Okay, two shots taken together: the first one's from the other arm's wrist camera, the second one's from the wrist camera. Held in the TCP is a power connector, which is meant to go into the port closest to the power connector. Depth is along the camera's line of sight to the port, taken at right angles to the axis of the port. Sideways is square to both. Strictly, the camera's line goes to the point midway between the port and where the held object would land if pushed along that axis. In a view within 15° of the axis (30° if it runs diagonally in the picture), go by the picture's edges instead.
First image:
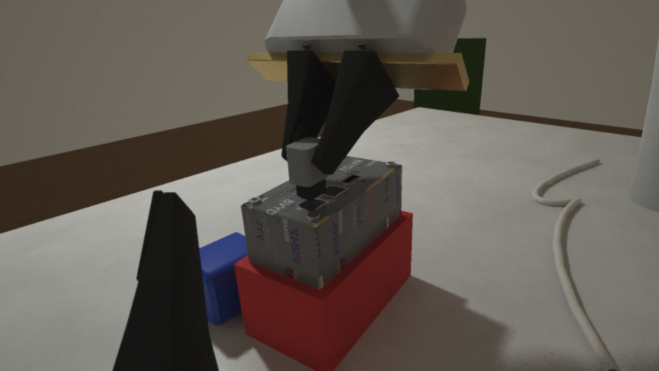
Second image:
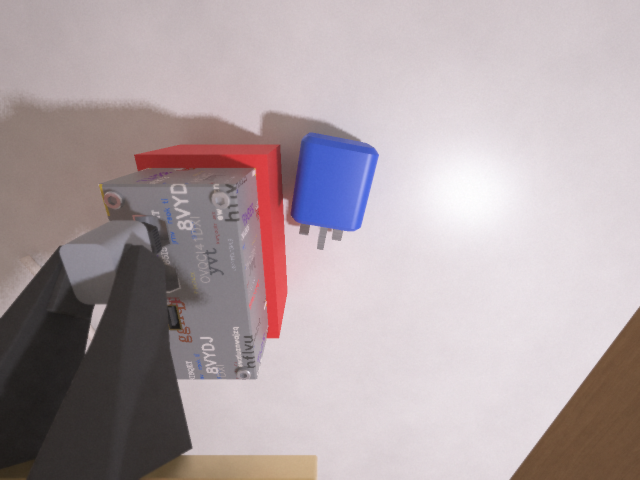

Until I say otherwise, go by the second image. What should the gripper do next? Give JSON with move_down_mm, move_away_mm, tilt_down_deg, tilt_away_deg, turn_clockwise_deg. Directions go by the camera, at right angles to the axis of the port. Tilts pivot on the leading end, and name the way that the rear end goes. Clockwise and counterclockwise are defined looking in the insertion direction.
{"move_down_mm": 0.0, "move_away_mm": 0.0, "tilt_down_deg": 0, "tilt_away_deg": 0, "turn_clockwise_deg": 0}
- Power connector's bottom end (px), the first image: (310, 194)
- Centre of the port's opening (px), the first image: (311, 204)
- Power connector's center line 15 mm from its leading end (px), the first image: (308, 167)
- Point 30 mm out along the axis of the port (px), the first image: (307, 149)
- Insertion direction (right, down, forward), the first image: [0.05, 0.92, 0.38]
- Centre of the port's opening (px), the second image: (153, 232)
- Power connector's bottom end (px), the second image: (145, 238)
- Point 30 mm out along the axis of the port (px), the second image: (100, 270)
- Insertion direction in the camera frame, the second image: [0.00, -0.39, 0.92]
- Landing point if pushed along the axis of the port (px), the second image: (153, 232)
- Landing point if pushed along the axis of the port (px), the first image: (311, 204)
